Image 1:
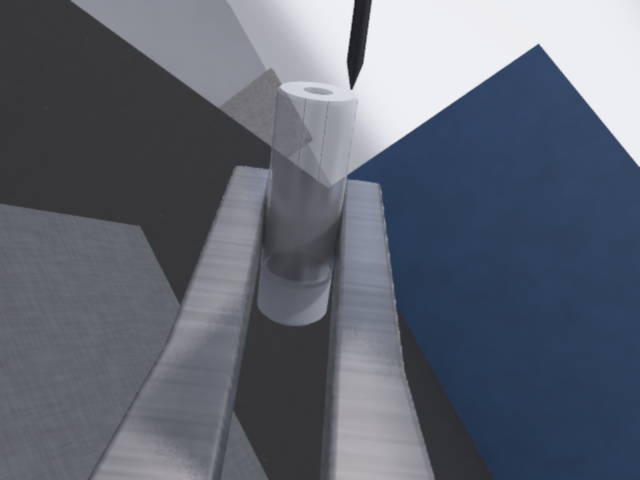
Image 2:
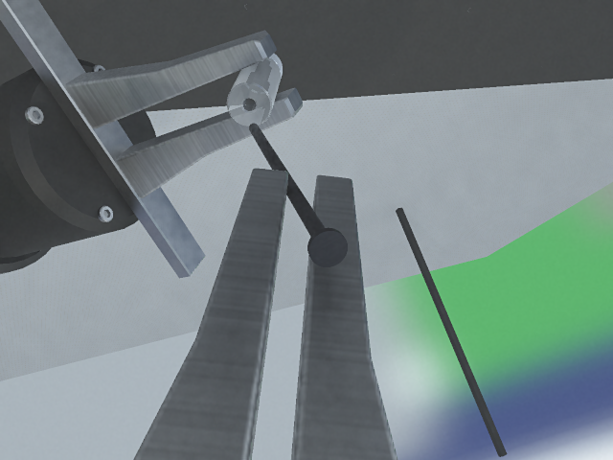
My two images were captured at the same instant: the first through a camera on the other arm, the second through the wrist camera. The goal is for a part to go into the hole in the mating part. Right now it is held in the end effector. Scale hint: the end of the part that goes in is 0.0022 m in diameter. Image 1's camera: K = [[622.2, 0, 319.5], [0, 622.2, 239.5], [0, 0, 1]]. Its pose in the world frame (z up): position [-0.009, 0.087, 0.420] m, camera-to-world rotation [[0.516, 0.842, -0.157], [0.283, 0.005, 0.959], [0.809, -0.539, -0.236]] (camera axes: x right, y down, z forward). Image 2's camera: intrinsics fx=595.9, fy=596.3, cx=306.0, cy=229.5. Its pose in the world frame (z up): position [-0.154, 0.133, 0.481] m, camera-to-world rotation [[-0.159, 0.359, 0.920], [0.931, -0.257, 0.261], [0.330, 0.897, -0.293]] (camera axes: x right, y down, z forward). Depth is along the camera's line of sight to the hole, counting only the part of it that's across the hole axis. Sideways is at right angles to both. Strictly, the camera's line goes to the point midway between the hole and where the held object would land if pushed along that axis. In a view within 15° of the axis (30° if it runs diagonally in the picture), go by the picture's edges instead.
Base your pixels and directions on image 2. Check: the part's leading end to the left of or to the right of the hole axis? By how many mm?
2.1 mm right
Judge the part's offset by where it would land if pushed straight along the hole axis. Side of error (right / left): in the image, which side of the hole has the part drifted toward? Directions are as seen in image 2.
Right
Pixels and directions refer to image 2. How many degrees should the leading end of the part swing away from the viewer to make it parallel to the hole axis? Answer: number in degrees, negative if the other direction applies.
-12
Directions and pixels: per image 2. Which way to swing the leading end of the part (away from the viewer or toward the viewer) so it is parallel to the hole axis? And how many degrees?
12 degrees toward
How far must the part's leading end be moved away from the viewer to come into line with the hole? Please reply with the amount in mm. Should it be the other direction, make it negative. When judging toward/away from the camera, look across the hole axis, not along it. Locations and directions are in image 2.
-3.8
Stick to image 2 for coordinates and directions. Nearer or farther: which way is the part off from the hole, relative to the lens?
Farther
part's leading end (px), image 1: (351, 89)
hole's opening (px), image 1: (318, 91)
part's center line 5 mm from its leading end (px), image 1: (356, 48)
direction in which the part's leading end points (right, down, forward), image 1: [-0.13, 0.98, 0.17]
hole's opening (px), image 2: (249, 105)
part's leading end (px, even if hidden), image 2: (251, 124)
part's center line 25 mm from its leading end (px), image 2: (269, 152)
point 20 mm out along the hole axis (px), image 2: (236, 136)
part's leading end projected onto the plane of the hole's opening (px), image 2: (252, 123)
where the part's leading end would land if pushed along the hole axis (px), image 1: (350, 97)
